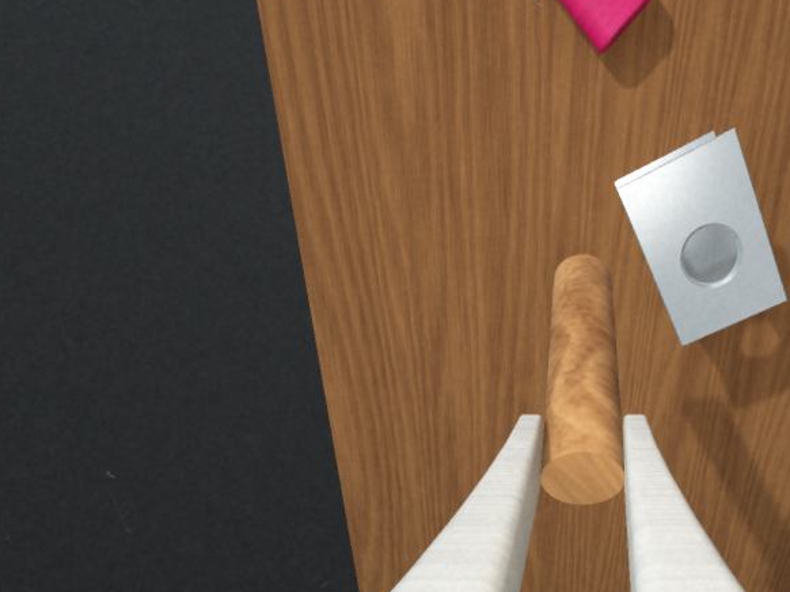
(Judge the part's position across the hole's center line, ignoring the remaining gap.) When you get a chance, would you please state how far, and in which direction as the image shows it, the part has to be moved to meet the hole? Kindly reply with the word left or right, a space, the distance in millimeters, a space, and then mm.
right 44.3 mm

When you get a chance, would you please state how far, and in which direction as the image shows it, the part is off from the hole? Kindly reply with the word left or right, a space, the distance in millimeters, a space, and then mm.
left 44.3 mm

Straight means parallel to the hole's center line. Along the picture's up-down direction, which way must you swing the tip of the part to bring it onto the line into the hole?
Downward

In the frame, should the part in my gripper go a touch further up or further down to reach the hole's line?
up

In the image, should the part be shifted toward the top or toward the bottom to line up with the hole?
Toward the top
